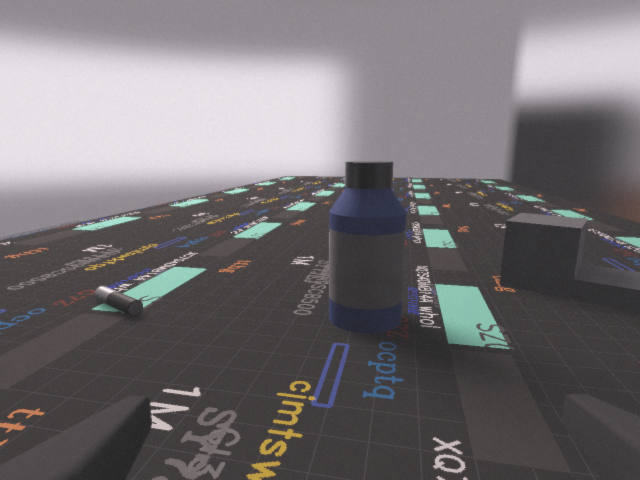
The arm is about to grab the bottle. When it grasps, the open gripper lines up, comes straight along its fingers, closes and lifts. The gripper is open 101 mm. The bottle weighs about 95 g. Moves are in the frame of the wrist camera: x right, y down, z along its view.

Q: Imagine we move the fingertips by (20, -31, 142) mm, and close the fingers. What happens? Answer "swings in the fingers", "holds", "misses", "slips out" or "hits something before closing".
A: holds
